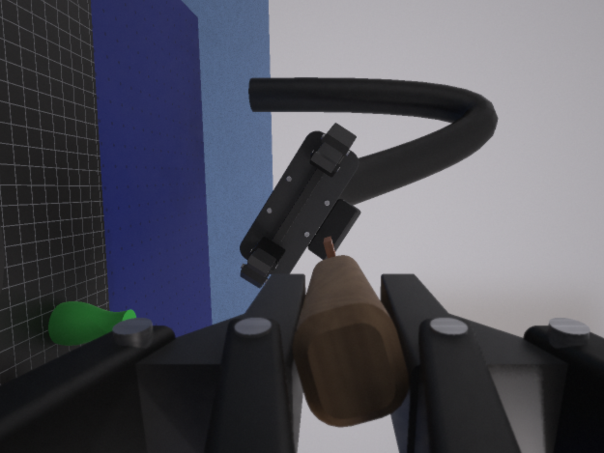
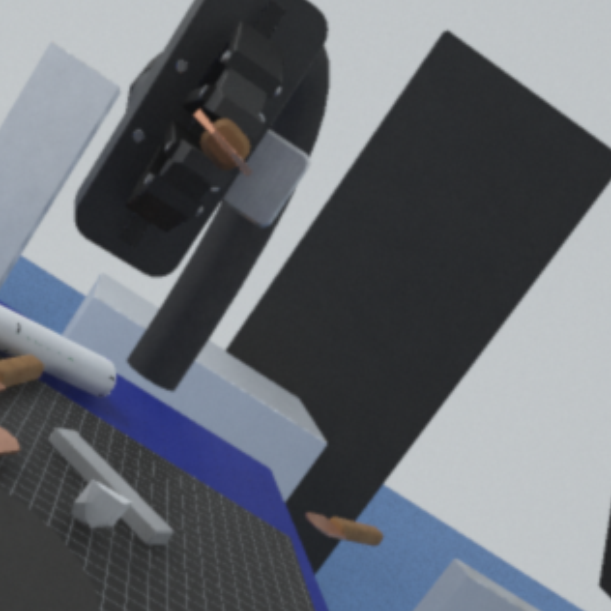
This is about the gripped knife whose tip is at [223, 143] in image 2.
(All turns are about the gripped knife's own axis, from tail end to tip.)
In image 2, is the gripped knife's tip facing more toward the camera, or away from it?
Toward

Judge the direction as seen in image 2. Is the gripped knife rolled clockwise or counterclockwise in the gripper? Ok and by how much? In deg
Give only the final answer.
Clockwise, 15 degrees
